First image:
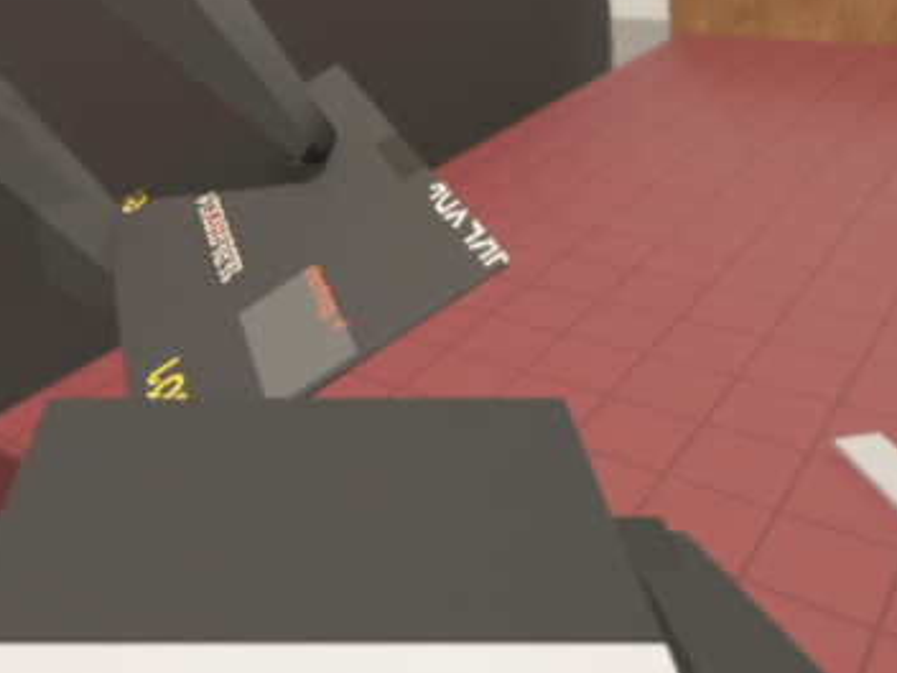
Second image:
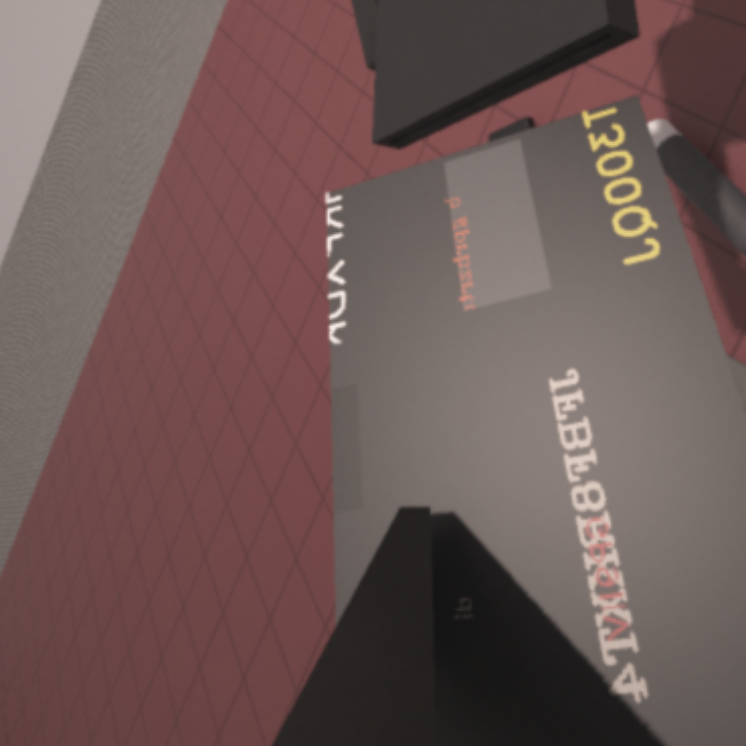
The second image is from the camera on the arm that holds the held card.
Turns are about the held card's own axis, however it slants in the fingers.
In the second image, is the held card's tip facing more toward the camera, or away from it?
Away
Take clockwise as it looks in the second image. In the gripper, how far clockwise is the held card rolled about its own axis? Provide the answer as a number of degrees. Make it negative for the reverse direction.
-25
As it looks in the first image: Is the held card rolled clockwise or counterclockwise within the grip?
Clockwise
